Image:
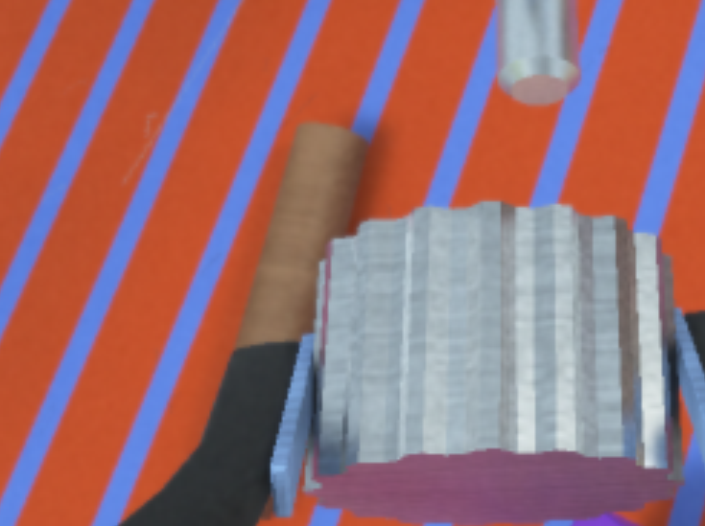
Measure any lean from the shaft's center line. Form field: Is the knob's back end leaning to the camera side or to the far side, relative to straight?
The back end leans 5° to the far side.

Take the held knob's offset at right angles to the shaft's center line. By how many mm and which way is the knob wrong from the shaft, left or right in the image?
5 mm left

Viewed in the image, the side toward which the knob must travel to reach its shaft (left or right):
Right

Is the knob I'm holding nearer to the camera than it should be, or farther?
It's nearer than it should be.
